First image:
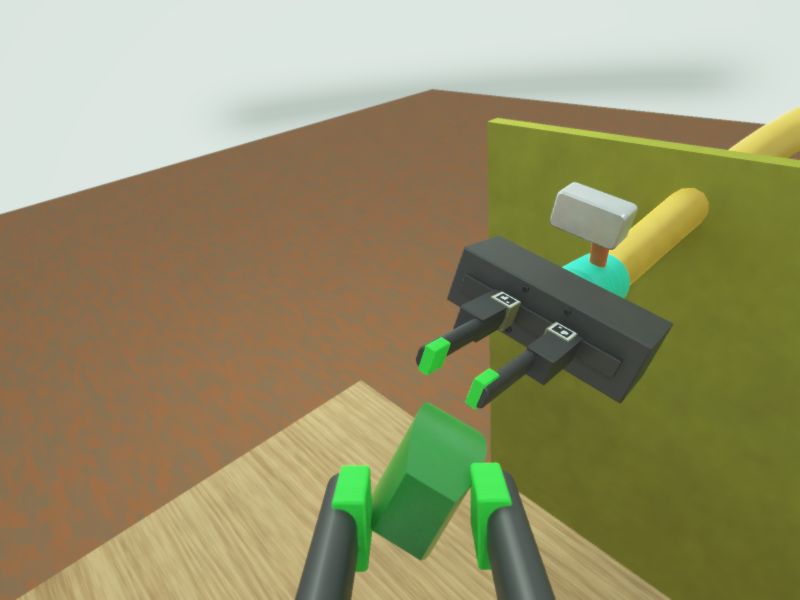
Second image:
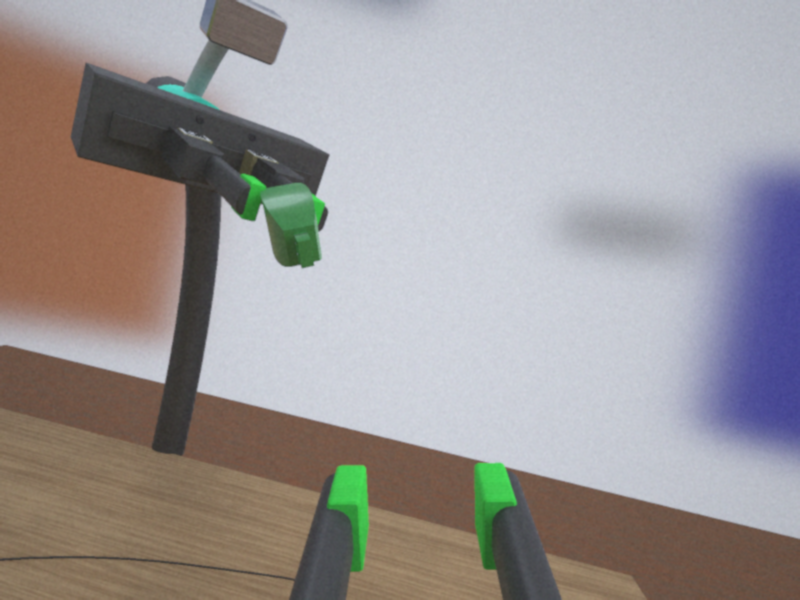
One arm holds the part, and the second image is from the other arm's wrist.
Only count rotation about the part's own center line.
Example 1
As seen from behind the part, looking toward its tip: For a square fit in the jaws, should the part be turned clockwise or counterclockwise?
Counterclockwise
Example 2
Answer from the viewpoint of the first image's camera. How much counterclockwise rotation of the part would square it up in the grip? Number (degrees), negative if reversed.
30
